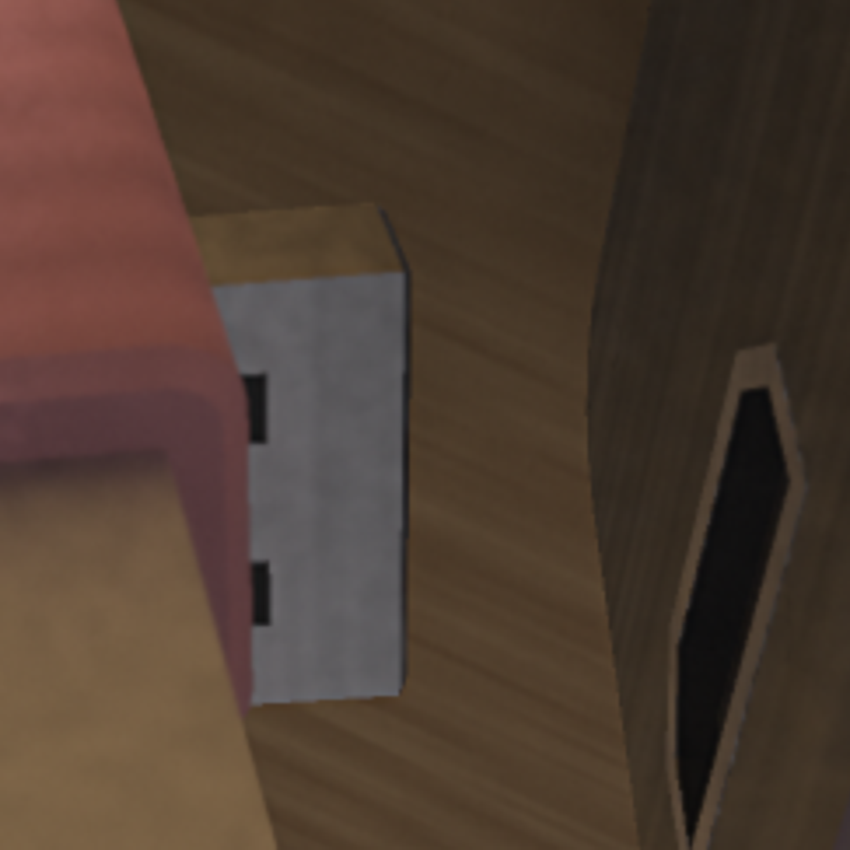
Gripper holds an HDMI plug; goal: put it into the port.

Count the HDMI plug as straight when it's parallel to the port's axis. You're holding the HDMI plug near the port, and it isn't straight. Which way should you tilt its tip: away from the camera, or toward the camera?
toward

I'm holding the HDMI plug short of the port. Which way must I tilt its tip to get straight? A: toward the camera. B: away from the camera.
A

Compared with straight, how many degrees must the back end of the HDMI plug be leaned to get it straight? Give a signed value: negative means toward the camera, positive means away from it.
+6°

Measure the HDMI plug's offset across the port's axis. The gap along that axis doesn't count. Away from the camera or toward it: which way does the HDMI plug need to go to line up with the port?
away

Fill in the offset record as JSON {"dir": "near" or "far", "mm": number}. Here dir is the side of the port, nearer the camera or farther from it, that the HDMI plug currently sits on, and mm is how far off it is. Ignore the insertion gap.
{"dir": "near", "mm": 1.1}

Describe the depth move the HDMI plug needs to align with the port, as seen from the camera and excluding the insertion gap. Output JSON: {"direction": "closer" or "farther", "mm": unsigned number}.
{"direction": "farther", "mm": 1.1}

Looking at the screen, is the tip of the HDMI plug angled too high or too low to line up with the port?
Too high

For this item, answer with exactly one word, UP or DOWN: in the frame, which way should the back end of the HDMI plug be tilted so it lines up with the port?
UP

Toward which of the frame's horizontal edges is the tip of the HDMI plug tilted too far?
Toward the top edge

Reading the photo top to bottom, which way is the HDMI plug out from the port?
Toward the top
